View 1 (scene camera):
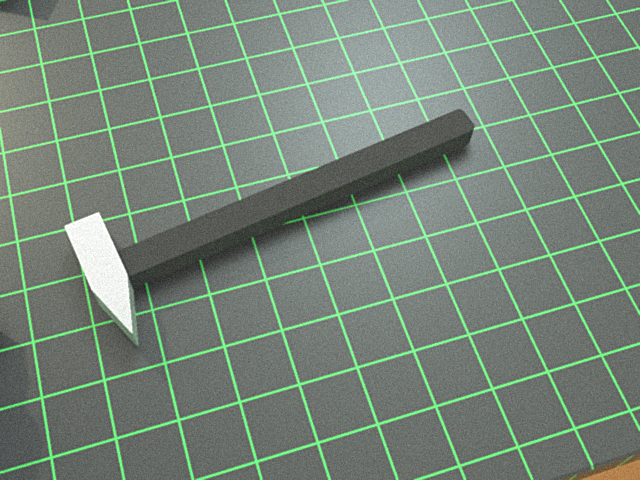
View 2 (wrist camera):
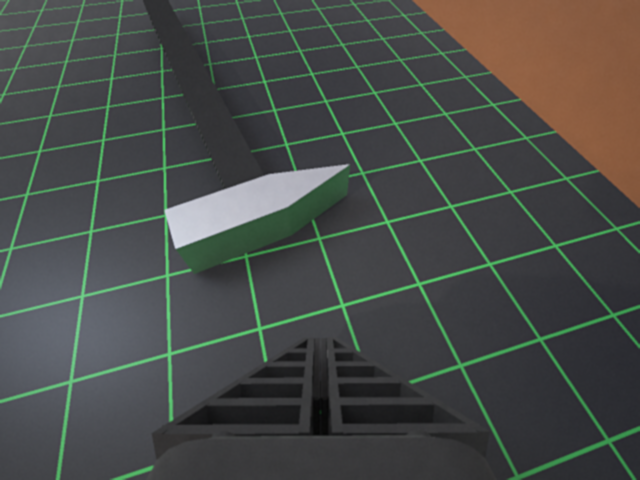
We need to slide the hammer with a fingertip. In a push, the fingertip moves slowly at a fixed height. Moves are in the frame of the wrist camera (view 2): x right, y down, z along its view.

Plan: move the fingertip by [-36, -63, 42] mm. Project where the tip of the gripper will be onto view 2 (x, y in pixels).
[246, 198]

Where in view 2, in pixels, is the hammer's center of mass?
[239, 184]

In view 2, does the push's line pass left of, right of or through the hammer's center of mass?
Through it

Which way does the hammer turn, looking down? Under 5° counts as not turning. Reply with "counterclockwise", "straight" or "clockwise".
straight
